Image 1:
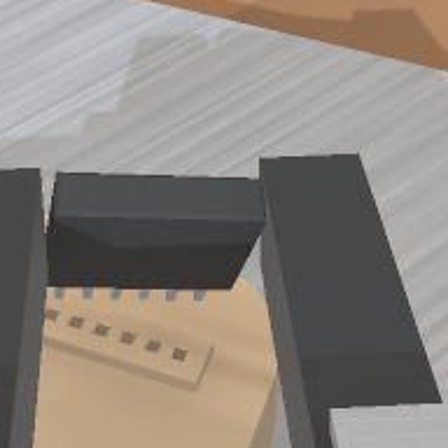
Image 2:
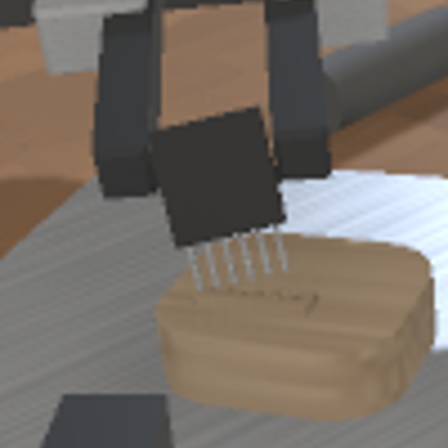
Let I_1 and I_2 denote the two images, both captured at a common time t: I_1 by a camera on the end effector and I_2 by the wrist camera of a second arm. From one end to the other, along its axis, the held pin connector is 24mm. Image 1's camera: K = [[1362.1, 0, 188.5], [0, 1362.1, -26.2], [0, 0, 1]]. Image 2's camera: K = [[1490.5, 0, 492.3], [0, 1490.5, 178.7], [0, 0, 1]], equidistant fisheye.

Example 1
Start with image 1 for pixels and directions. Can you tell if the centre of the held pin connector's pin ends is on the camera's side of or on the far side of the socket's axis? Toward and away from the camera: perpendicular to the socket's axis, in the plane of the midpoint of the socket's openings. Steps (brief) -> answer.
Image 1: tip at [128, 295], socket at [114, 333]
Image 2: tip at [243, 281], socket at [256, 292]
Let g be the gap along the axis, d the offset away from image 1's camera, and s the offset to the right in image 1
s ≈ 1.5 mm
In image 1 it looks 3.2 mm out along the axis: 0.59 g + 0.81 d - 0.01 s = 3.2
In image 2 it looks 1.9 mm out along the axis: 0.88 g - 0.48 d + 0.01 s = 1.9
Solving: g = 3.1 mm, d = 1.7 mm
So: far side
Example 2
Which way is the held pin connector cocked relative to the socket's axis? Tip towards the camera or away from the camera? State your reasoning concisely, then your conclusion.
Tip at [128, 295]
20 mm back along its center line: [156, 213]
If it were straight, that would be at [119, 143]
The difference has a component of 62.2 px towards the camera
At about 9.35 px/mm, that's 62.2 / 9.35 = 6.7 mm
Its top leans asin(6.7 / 20) = 20° that way, so its tip points away from the camera
So: away
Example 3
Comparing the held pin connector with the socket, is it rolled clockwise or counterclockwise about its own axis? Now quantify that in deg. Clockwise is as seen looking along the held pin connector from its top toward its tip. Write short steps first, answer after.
Across its tip, its midline runs from [54, 294] to [201, 297]
Matched to the socket, that would run from [61, 265] to [196, 325]
So it's rolled about 23° counterclockwise
So: counterclockwise, 23°
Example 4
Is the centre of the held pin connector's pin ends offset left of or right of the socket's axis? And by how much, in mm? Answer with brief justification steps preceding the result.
Tip at [128, 295], socket at [114, 333]
Gap along the axis ≈ 3.1 mm
Pushed straight in, it lands at [129, 316]
Its miss has a component of 16.6 px right
Scale that way ≈ 10.91 px/mm
Offset = 16.6 / 10.91 = 1.5 mm
So: right, 1.5 mm
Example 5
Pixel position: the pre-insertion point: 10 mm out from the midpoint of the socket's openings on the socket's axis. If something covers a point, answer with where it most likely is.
[109, 263]
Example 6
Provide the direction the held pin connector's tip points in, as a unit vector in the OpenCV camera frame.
[-0.14, 0.52, 0.84]
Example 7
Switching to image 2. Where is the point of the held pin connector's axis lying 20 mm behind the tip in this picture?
[209, 144]
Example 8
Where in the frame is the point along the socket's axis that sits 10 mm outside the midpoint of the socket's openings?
[248, 231]
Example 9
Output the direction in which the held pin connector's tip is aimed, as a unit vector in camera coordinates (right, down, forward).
[0.22, 0.97, 0.12]
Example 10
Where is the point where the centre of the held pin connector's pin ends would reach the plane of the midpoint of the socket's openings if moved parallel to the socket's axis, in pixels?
[246, 299]
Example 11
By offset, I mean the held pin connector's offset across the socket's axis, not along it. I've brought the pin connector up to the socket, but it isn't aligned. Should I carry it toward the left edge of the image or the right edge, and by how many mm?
The right edge, 1.6 mm
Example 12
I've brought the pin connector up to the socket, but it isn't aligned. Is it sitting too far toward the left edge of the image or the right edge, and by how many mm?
The left edge, 1.6 mm
